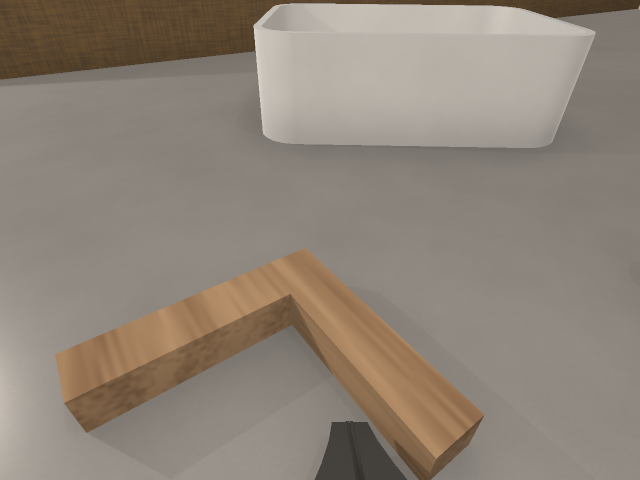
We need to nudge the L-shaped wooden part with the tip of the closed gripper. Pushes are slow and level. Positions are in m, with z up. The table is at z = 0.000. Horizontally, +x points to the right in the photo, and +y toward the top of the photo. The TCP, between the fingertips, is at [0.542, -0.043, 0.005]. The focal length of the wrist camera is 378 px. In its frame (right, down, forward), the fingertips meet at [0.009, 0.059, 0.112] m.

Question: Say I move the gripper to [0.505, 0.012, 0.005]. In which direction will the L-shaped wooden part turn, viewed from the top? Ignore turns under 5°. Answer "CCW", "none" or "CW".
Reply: none

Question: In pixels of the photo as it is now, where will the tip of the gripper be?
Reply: [249, 300]
